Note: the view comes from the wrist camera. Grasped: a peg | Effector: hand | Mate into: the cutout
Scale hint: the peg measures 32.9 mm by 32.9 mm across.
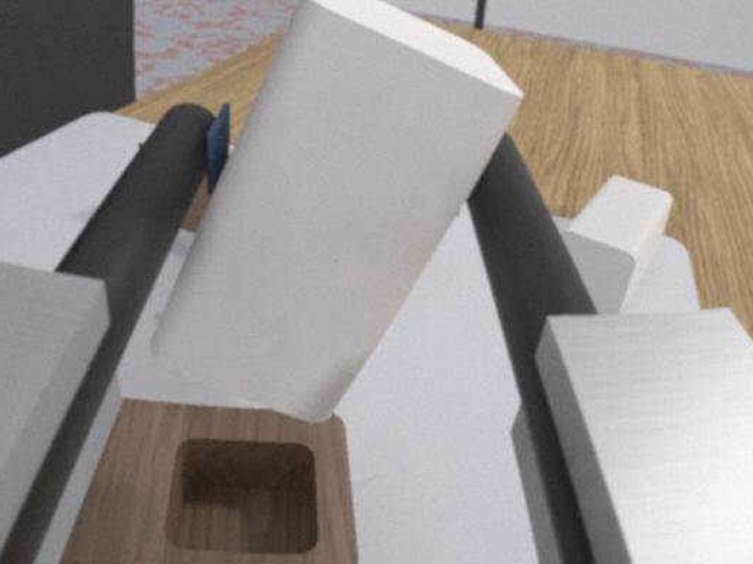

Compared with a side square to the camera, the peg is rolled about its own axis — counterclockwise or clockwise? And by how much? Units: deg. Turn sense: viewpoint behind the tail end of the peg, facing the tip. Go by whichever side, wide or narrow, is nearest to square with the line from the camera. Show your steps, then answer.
Across its tip, its midline runs from [166, 302] to [333, 368]
Square to the camera, that would run from [171, 294] to [332, 377]
So it's rolled about 9° counterclockwise
Answer: counterclockwise, 9 degrees
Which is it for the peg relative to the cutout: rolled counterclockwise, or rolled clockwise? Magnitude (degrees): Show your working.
Across its tip, its midline runs from [166, 302] to [333, 368]
Matched to the cutout, that would run from [165, 306] to [333, 363]
So it's rolled about 5° clockwise
Answer: clockwise, 5 degrees
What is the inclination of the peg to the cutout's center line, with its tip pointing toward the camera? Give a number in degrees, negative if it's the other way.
1
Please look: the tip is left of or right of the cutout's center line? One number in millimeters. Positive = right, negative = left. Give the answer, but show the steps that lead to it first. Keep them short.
Tip at [250, 337], cutout at [243, 493]
Gap along the axis ≈ 51.6 mm
Pushed straight in, it lands at [252, 495]
Its miss has a component of 9.4 px right
Scale that way ≈ 4.39 px/mm
Offset = 9.4 / 4.39 = 2.1 mm
Answer: 2.1
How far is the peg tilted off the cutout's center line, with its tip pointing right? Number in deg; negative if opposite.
-21
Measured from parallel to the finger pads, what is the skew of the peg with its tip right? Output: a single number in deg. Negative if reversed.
-21
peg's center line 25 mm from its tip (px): [306, 231]
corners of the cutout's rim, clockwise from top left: [178, 436], [314, 442], [320, 554], [161, 546]
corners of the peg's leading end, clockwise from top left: [186, 257], [335, 318], [331, 429], [142, 357]
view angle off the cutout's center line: 35 degrees
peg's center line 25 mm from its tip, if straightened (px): [251, 223]
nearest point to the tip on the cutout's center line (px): [239, 335]
